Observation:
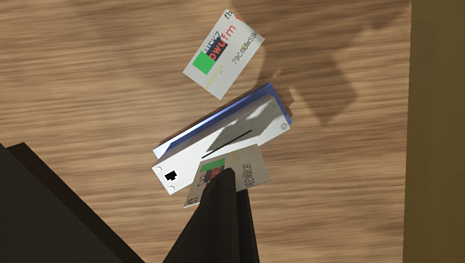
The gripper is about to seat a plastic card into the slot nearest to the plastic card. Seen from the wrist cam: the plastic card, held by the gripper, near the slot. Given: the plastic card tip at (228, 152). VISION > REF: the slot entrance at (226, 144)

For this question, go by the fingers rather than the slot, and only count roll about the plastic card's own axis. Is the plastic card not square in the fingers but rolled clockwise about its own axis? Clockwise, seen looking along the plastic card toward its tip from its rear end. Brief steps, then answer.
Across its tip, its midline runs from (201, 161) to (255, 144)
Square in the fingers, that would run from (206, 169) to (250, 135)
So it's rolled about 21° clockwise
Final answer: Yes
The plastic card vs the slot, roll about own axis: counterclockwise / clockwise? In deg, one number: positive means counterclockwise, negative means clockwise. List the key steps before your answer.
Across its tip, its midline runs from (201, 161) to (255, 144)
Matched to the slot, that would run from (204, 166) to (253, 138)
So it's rolled about 12° clockwise
Final answer: -12
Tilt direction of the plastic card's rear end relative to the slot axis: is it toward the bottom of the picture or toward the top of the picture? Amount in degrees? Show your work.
Tip at (228, 152)
30 mm back along its center line: (228, 163)
If it were straight, that would be at (228, 163)
The difference has a component of 0.0 px toward the bottom of the picture
At about 1.21 px/mm, that's 0.0 / 1.21 = 0.0 mm
Its rear end leans asin(0.0 / 30) = 0° that way
Final answer: 0 degrees
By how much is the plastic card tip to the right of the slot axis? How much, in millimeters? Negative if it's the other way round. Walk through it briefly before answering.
Tip at (228, 152), slot at (226, 144)
Gap along the axis ≈ 15.6 mm
Pushed straight in, it lands at (228, 148)
Its miss has a component of 2.4 px right
Scale that way ≈ 1.05 px/mm
Offset = 2.4 / 1.05 = 2.3 mm
Final answer: 2.3
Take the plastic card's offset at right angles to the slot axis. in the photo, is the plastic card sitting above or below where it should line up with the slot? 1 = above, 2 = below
2
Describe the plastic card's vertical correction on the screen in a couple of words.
Move it up
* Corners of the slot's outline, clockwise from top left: (201, 157), (250, 129), (251, 131), (202, 158)
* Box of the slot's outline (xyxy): [201, 129, 251, 158]
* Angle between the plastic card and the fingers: 0 degrees
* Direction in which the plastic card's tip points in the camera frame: [0.00, -0.20, 0.98]
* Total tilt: 0 degrees
